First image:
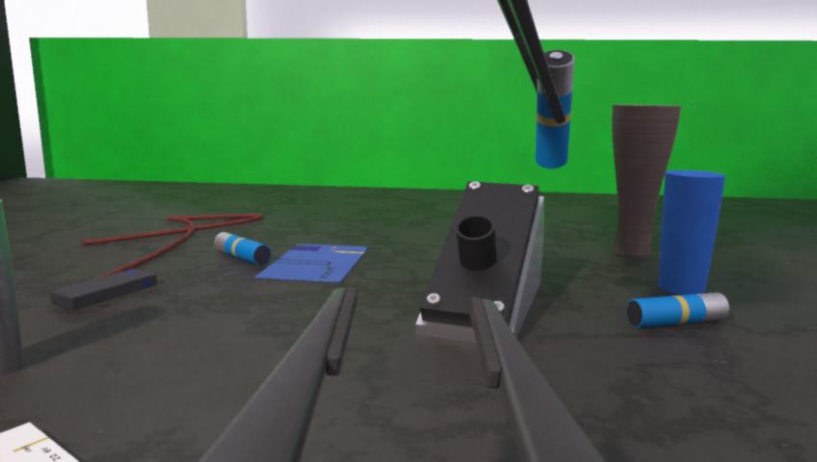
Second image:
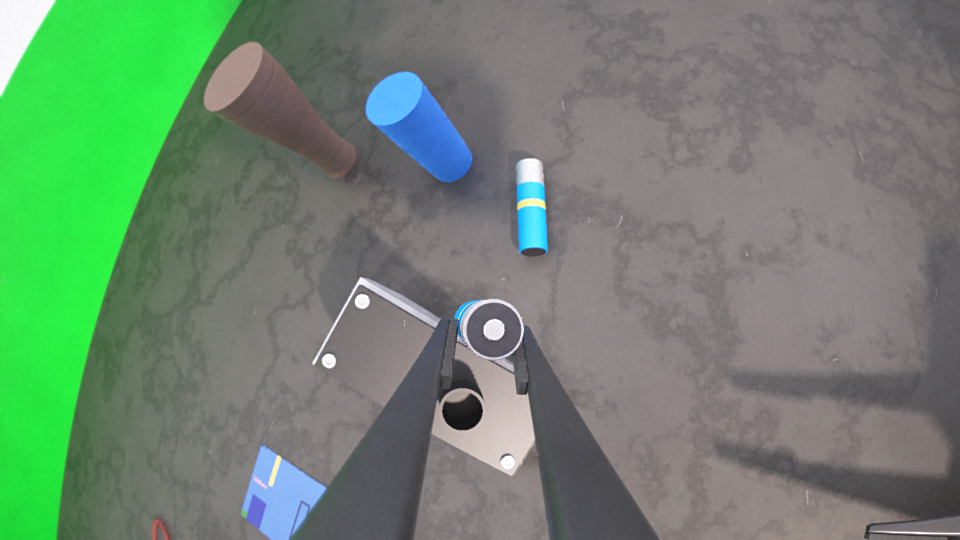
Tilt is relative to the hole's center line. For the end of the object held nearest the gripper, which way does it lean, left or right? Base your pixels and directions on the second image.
right
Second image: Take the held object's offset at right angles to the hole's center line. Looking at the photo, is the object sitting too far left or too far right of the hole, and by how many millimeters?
Too far right, 4.0 mm
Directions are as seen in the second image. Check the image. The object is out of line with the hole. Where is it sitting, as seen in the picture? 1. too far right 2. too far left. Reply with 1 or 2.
1
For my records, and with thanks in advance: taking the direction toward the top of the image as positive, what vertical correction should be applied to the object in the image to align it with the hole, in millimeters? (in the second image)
-37.2 mm
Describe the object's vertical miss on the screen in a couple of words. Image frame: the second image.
Too far up
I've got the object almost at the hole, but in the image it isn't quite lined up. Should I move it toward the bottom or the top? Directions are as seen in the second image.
bottom
